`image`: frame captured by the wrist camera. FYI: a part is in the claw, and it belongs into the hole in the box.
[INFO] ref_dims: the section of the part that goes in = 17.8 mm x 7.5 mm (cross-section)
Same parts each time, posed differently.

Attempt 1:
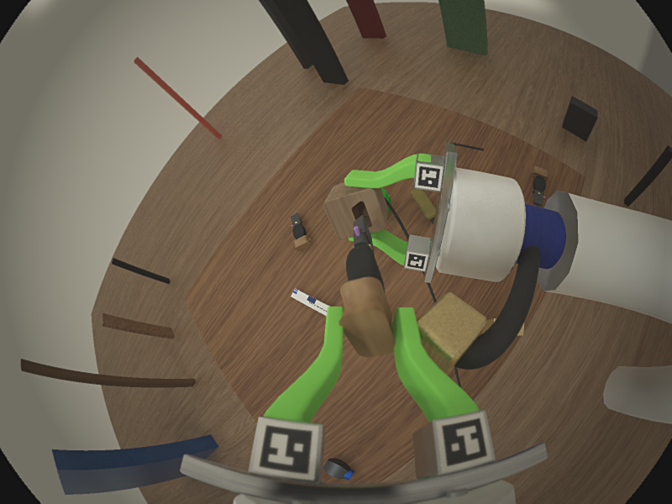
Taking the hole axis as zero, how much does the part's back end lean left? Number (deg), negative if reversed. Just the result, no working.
-9

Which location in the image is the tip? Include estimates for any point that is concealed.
[361, 228]

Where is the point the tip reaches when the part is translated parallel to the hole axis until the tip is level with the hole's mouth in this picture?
[364, 214]

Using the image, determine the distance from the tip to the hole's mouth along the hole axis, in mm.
18.0

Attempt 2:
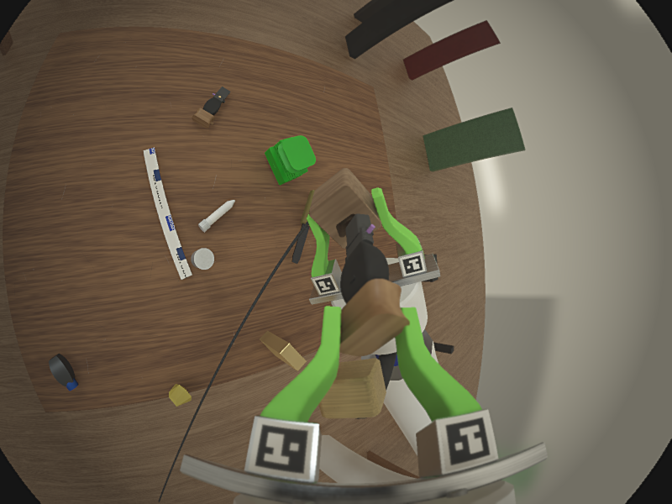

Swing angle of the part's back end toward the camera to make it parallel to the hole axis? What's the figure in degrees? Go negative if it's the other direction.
3

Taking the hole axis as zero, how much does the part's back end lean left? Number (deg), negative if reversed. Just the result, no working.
-2

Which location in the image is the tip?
[355, 223]

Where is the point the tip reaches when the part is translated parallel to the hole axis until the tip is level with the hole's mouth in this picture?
[355, 219]

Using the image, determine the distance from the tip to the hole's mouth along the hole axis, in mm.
4.5
